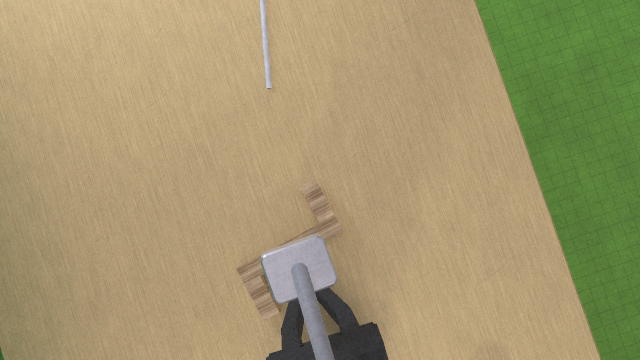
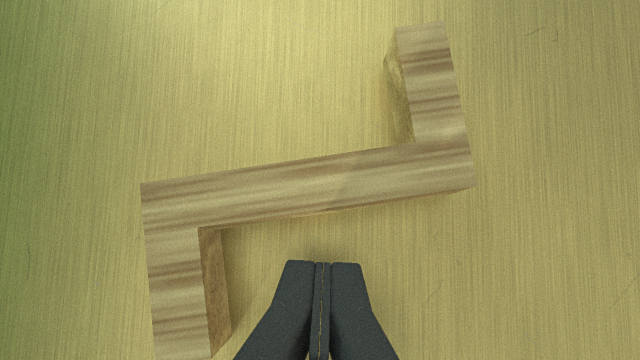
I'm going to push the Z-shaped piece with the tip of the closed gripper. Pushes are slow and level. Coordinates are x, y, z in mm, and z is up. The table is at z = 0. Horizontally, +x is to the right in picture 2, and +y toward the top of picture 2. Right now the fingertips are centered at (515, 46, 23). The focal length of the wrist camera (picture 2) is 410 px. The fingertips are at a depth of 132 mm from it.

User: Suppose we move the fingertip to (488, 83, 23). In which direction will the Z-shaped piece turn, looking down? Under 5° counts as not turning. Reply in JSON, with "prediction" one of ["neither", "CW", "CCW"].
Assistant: {"prediction": "CW"}
